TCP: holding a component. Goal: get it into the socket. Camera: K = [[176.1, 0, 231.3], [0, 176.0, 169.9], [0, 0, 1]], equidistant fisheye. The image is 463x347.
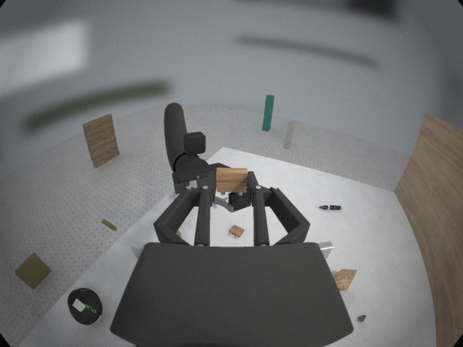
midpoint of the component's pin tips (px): (231, 194)
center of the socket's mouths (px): (240, 191)
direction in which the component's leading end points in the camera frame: [-0.01, 0.83, 0.55]
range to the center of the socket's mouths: 21.2 cm
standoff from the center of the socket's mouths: 0.6 mm
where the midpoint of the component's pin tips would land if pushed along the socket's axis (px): (231, 194)
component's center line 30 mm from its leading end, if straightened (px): (231, 171)
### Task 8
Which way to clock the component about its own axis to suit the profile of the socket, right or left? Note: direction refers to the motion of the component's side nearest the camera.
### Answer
right
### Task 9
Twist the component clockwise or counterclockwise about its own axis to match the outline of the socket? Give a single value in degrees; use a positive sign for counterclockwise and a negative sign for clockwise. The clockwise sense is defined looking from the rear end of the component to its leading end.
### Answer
30
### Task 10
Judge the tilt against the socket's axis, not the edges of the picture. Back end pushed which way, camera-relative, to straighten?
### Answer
Away from the camera.
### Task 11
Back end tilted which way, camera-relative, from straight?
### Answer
Toward the camera.
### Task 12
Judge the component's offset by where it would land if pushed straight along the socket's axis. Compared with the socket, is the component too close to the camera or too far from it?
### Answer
Too close
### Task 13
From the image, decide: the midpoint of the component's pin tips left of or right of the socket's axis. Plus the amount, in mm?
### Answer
left, 10.3 mm
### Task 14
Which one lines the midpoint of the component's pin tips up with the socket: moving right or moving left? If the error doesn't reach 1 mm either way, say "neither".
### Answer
right
